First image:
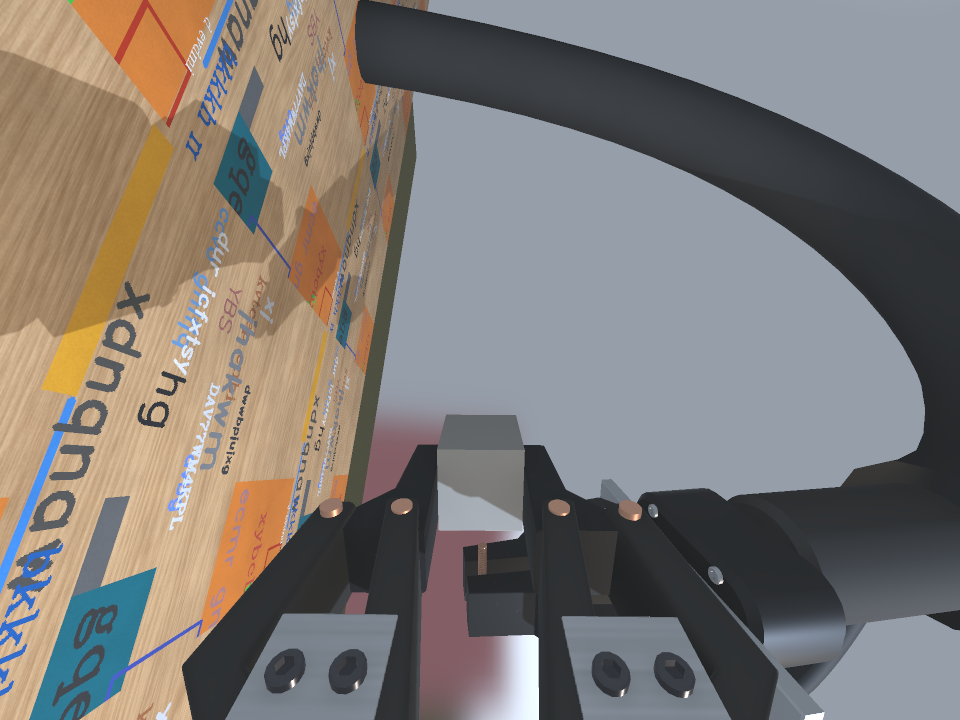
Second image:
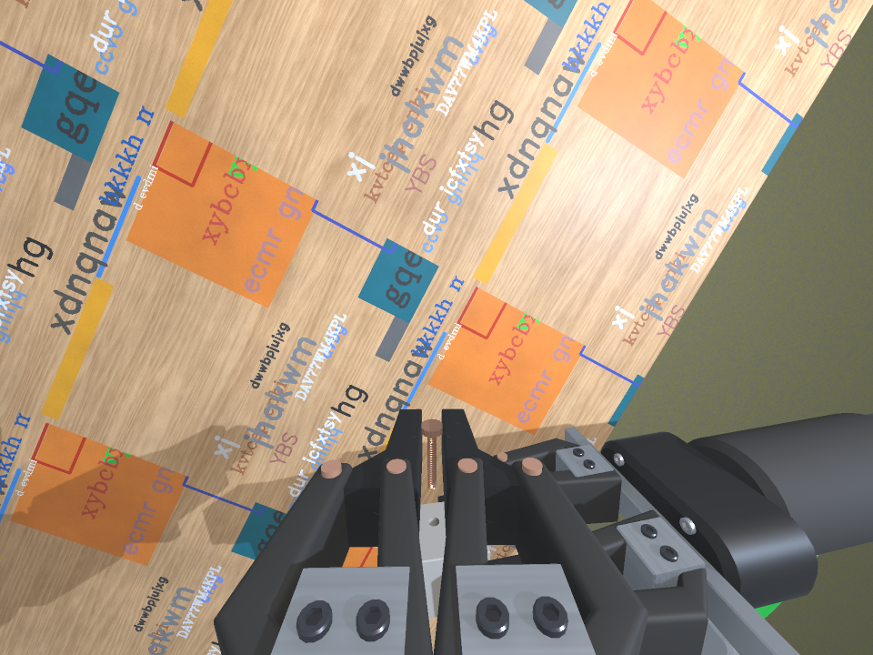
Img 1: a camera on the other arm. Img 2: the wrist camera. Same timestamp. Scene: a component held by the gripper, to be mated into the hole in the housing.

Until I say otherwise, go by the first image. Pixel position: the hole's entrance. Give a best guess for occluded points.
[471, 497]

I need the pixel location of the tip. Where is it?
[482, 545]

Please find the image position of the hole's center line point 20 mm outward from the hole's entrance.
[471, 551]

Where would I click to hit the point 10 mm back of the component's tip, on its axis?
[482, 570]

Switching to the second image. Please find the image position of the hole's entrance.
[433, 521]

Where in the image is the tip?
[432, 486]

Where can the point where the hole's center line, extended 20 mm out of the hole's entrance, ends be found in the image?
[433, 473]

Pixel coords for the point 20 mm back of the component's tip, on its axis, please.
[431, 432]

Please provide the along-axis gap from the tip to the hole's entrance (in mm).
18.1 mm

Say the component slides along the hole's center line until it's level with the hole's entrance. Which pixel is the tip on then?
[432, 530]

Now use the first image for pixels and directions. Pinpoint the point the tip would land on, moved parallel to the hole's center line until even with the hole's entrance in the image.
[482, 496]

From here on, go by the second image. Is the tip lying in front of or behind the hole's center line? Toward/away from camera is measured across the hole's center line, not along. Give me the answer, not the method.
In front

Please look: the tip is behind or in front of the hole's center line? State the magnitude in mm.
In front, 3.7 mm
